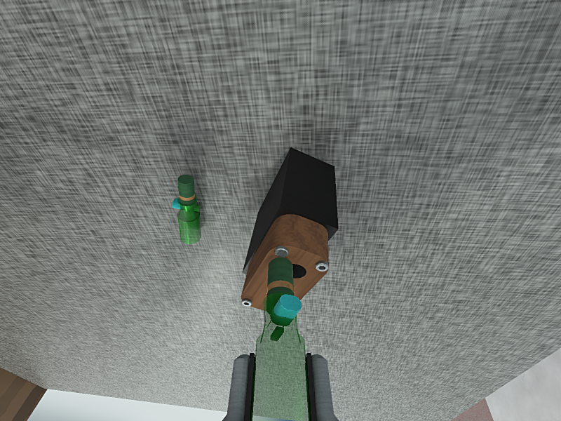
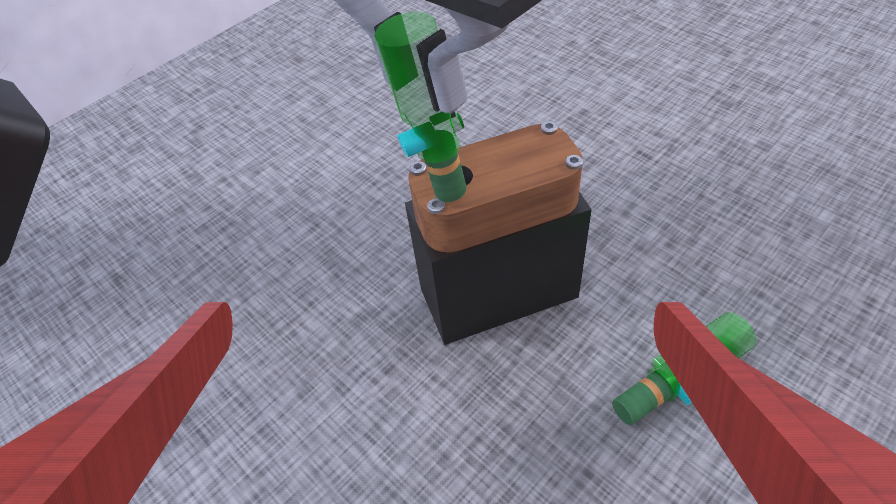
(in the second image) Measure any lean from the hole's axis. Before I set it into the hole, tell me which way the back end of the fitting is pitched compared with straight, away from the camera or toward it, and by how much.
Away from the camera by 3°
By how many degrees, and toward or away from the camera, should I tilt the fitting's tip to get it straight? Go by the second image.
3 degrees, away from the camera.
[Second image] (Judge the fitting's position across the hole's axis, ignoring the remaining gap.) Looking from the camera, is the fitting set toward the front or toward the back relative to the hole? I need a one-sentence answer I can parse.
It is set toward the front.
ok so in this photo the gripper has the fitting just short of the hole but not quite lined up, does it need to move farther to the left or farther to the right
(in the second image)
farther to the right
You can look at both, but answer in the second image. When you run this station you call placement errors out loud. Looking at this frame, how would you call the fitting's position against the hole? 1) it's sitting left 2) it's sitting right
1
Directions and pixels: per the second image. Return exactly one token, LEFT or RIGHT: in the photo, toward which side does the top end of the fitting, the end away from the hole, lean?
LEFT
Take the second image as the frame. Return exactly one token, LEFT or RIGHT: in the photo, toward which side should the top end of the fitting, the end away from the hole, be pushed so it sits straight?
RIGHT
